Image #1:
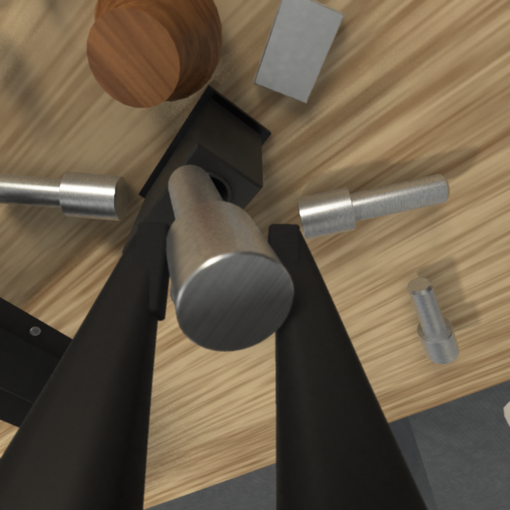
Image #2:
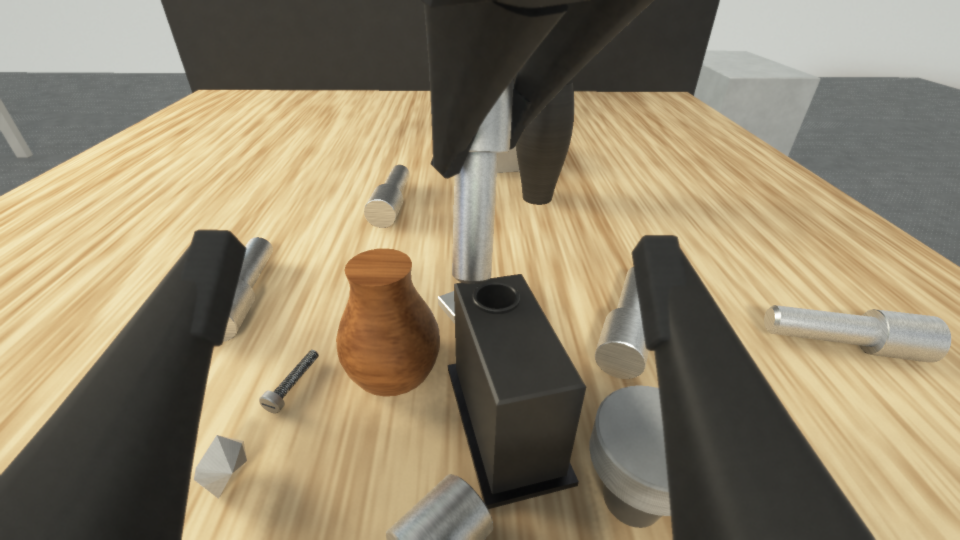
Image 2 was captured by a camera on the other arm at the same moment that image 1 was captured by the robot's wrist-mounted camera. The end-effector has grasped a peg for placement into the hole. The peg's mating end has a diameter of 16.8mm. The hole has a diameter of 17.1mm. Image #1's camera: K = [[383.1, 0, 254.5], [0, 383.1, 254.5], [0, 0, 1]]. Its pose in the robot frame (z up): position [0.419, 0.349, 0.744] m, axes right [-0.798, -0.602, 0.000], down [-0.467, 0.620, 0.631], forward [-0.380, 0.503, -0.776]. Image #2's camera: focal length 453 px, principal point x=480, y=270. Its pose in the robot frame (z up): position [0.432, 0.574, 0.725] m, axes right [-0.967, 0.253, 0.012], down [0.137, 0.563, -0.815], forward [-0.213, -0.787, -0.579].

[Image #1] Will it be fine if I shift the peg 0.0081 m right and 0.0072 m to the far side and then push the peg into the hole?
No. Swing the peg's back end 12 deg left and 14 deg to the far side, pivoting on its tip. Then make that move, and guide it straight in.

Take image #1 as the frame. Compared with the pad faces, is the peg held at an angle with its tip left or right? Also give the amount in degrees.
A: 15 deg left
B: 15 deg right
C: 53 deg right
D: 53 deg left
A
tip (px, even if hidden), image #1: x=189, y=184
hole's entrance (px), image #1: x=207, y=195
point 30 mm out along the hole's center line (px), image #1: x=199, y=237
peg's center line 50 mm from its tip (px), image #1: x=211, y=239
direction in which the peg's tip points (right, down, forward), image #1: [-0.27, -0.47, 0.84]
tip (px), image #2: x=471, y=279
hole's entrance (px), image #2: x=496, y=295
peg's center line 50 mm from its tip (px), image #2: x=476, y=158
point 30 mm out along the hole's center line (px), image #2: x=498, y=235
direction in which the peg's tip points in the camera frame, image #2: [-0.04, 0.96, 0.29]
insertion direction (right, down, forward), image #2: [-0.01, 0.82, 0.58]
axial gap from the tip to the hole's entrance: 0.0076 m
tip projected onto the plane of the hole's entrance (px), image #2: x=471, y=293
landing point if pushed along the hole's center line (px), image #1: x=191, y=175
